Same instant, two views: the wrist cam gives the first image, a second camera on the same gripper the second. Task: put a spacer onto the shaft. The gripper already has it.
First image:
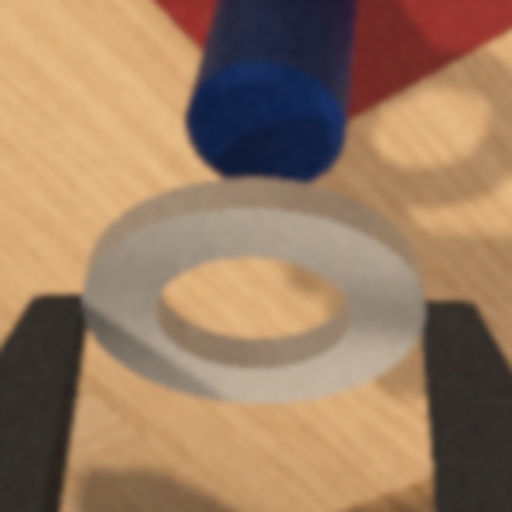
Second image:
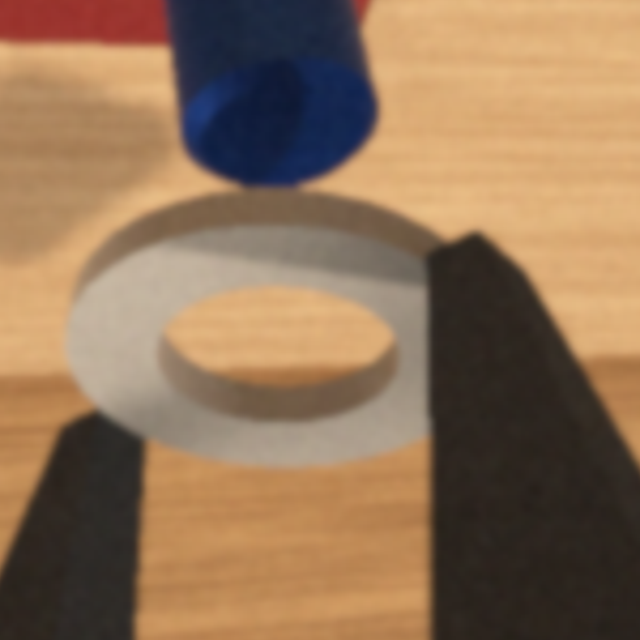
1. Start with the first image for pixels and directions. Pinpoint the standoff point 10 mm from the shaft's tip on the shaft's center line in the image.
x=255, y=181

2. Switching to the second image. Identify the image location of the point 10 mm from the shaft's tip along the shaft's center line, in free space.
x=295, y=206

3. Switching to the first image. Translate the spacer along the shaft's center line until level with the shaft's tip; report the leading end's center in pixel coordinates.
x=274, y=161

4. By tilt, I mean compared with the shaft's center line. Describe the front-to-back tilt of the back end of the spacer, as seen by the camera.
Leaning away from the camera

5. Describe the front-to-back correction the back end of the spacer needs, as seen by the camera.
Leaning toward the camera

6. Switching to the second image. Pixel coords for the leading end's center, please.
x=279, y=320

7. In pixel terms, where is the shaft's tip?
x=283, y=138

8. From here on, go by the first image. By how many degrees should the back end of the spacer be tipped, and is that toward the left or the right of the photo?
6°, toward the left.

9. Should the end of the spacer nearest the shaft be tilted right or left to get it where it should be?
right

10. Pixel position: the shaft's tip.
x=263, y=137

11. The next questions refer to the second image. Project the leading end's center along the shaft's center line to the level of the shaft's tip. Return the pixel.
x=248, y=130

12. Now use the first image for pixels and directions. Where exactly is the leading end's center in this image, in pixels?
x=254, y=285

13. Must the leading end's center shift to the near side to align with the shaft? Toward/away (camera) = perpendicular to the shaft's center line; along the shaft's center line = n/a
Yes

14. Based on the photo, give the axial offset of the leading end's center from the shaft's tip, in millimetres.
25.8 mm

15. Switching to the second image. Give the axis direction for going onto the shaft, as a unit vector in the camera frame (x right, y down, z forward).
[-0.15, -0.75, 0.65]

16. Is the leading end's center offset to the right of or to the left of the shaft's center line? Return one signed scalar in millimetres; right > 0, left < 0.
-3.9

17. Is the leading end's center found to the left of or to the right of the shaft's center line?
Left
